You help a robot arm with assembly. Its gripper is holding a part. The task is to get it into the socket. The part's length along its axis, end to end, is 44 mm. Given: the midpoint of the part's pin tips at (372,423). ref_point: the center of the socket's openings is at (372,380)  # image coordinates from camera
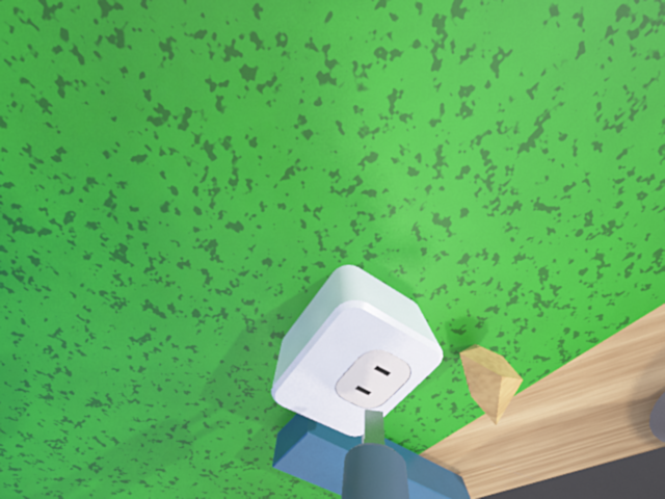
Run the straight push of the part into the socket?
Not yet. Swing the part's rear end 8° to the right, pivoting on its tip. Turn it 34° clockwise, as seen from its rear end. Shift the part 2.9 mm to the right and 1.2 mm nearer to the camera. Then guide it straight in.
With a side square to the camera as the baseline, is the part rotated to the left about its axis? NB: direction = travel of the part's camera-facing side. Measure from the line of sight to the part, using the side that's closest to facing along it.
no
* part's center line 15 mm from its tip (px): (372,471)
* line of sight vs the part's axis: 55°
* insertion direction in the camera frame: [-0.02, -0.38, 0.92]
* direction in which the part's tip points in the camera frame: [0.13, -0.38, 0.92]
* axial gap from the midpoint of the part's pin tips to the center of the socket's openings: 16.5 mm
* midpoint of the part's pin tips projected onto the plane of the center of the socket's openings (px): (366,384)
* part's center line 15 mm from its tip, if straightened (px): (380,471)
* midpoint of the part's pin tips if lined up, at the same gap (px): (380,419)
